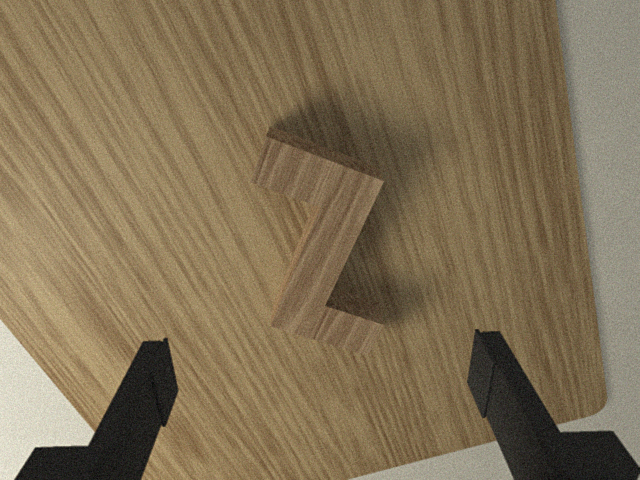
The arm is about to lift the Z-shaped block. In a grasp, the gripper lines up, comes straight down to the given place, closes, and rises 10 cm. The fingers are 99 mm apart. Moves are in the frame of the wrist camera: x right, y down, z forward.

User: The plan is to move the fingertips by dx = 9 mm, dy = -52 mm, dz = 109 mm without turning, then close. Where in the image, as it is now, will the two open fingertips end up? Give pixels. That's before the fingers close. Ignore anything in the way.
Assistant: (249, 220) and (422, 216)

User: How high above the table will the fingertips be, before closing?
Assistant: 14 mm

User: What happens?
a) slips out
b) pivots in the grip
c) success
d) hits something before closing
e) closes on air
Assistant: c
